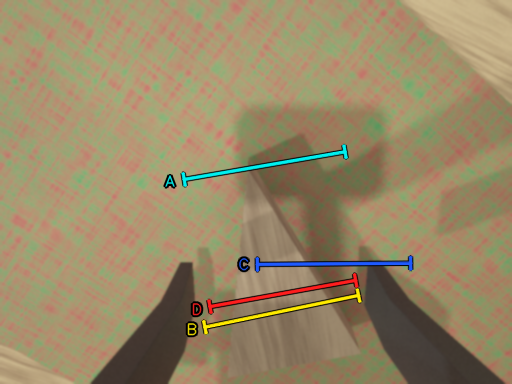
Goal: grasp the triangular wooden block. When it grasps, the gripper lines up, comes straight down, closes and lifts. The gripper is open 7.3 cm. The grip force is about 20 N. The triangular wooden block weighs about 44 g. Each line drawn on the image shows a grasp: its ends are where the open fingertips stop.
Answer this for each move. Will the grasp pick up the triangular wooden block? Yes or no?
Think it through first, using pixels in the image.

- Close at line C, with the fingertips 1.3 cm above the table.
Open fingertips: [257, 264] and [410, 263]
Way in: a finger hits the triangular wooden block at [256, 251].
Answer: No
